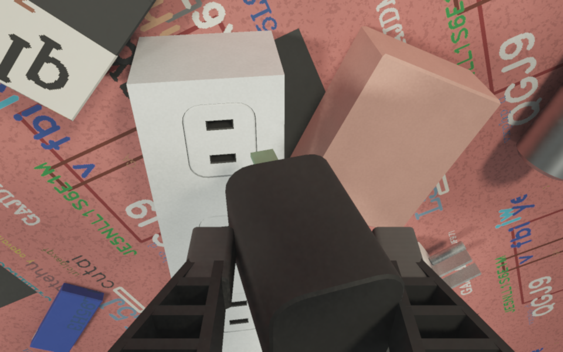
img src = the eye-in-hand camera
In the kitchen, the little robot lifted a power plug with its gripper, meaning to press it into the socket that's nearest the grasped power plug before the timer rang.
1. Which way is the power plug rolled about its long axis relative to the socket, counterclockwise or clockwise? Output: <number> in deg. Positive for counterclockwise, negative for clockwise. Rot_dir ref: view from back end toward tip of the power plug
0
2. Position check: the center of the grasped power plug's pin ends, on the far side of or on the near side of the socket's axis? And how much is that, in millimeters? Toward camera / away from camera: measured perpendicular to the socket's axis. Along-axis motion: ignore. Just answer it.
near side, 2.0 mm
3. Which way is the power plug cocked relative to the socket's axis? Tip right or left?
left
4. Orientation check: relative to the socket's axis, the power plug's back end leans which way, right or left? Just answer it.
right
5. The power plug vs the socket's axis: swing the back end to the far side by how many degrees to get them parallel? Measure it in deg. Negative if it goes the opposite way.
0
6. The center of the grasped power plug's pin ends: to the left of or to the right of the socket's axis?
right
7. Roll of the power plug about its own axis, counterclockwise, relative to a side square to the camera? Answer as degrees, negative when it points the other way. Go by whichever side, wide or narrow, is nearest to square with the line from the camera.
-17
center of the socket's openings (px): x=221, y=142
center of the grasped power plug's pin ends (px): x=261, y=170
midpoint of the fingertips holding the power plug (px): x=302, y=241
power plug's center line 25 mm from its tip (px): x=289, y=232
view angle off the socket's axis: 34°
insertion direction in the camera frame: [-0.13, -0.62, 0.77]
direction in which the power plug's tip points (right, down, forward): [-0.29, -0.60, 0.74]
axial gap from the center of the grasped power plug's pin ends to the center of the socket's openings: 18.8 mm
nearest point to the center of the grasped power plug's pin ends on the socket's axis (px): x=223, y=180
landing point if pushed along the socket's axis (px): x=256, y=133
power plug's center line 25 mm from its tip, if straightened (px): x=272, y=234
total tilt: 10°
